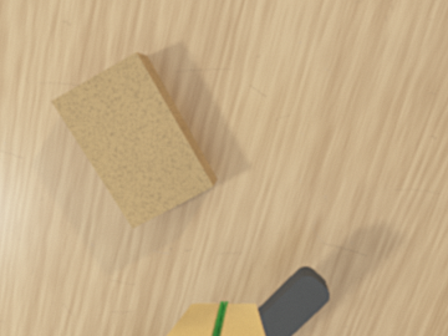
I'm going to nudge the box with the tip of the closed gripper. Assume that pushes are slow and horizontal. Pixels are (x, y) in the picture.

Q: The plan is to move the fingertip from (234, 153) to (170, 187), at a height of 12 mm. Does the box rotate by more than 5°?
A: Yes.

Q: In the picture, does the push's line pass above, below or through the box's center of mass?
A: Below it

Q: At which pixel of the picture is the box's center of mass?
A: (140, 143)

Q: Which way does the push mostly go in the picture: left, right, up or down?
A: left
